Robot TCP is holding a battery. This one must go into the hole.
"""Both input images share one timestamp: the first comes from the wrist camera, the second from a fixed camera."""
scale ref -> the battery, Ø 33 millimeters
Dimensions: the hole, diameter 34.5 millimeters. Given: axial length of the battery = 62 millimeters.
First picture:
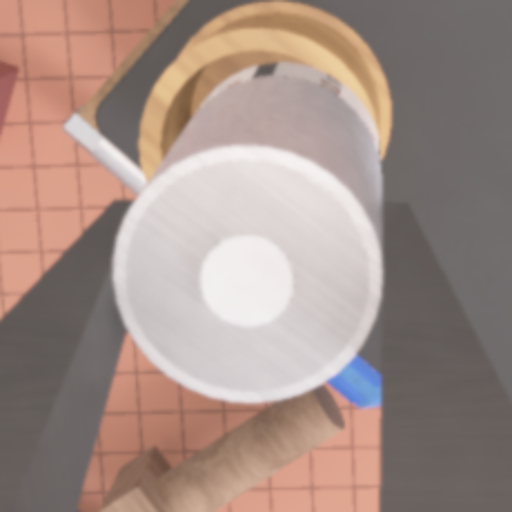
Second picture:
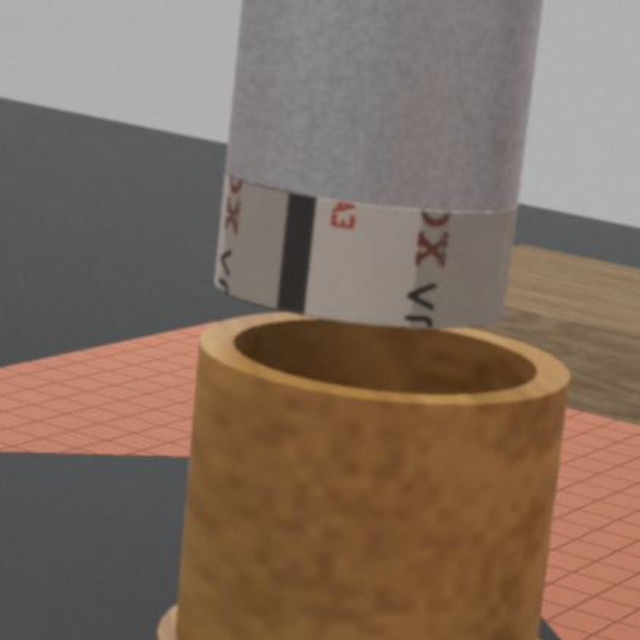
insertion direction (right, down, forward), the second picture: [-0.12, 0.96, 0.24]
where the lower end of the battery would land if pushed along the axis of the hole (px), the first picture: (286, 151)
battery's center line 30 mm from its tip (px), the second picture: (389, 35)
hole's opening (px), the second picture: (386, 354)
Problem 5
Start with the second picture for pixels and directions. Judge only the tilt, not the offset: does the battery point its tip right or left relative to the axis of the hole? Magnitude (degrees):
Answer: left, 1°
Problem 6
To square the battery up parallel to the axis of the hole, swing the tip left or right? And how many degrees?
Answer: right, 1°
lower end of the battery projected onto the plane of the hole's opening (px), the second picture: (355, 345)
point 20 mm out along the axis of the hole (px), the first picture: (246, 173)
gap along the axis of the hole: 5 mm
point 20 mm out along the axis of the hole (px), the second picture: (404, 180)
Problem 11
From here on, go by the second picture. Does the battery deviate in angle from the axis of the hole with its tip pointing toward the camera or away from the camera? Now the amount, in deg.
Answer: toward, 2°
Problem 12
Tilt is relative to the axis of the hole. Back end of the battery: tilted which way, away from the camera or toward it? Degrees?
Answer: Away from the camera, 2°
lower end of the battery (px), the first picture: (283, 157)
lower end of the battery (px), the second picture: (359, 300)
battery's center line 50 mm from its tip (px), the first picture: (256, 250)
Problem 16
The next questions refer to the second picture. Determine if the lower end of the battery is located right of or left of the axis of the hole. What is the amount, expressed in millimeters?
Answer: left, 4 mm
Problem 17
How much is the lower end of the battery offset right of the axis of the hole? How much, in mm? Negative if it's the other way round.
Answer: -4
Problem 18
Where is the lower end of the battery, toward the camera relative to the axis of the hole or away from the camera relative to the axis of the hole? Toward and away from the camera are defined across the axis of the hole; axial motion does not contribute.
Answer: away
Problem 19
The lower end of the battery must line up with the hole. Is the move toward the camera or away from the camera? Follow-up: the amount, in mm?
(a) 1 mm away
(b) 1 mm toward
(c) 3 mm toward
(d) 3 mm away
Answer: c
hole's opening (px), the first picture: (259, 148)
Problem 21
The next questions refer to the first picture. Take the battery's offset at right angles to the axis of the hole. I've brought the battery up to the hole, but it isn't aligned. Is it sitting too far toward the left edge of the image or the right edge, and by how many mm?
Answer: The right edge, 5 mm
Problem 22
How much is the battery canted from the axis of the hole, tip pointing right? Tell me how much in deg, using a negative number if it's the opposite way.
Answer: -1
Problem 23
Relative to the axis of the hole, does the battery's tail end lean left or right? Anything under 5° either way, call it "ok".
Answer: ok
